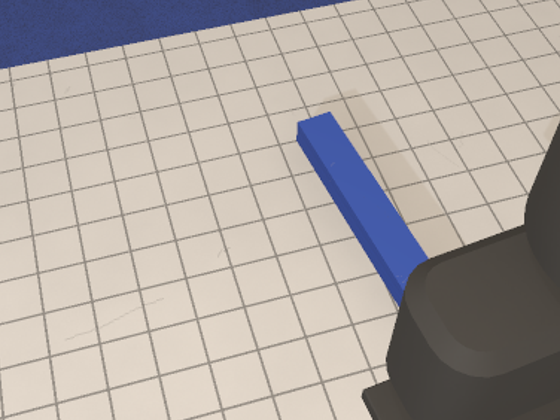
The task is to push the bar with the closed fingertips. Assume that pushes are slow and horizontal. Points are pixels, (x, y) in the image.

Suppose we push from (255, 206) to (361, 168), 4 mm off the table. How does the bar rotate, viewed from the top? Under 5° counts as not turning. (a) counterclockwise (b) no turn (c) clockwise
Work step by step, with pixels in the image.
In the image, it goes mostly right.
The center of mass is at (378, 227). Projected to the push's height, it's at (377, 231).
The push's line passes above the center of mass.
Pushing right, above the center of mass, turns it clockwise.
Answer: c
